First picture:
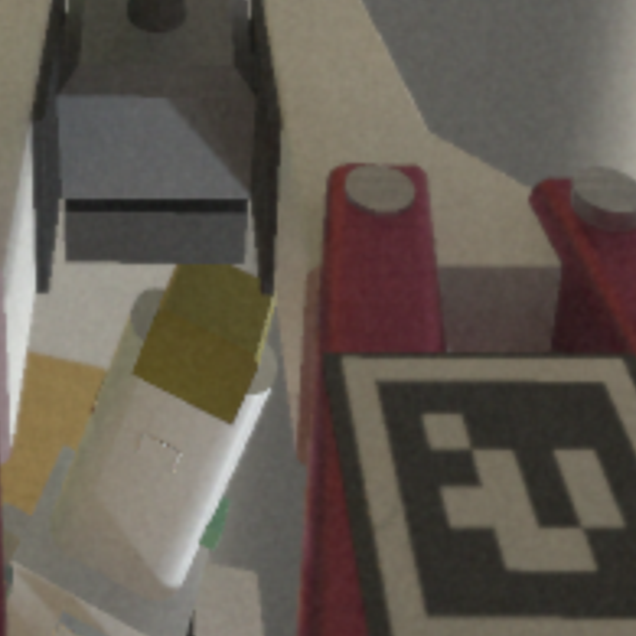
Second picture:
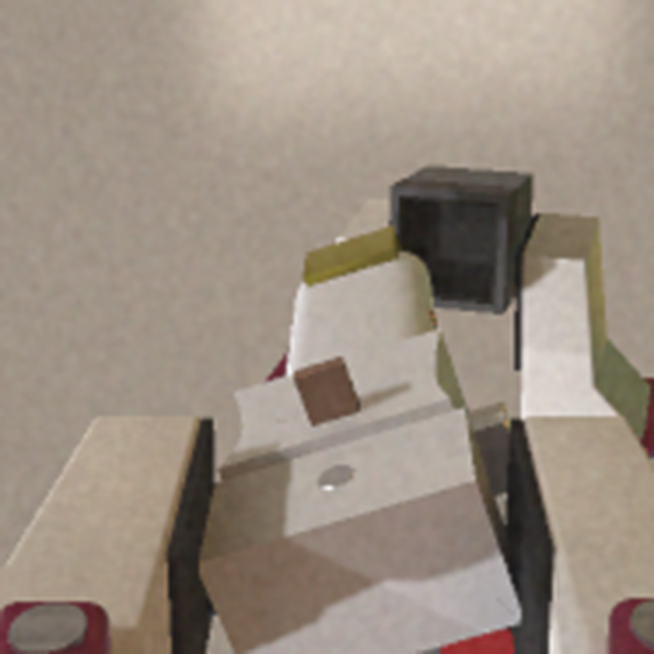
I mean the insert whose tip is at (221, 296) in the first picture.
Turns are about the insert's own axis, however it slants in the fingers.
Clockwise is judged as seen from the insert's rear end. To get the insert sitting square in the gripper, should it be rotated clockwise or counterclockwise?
Clockwise
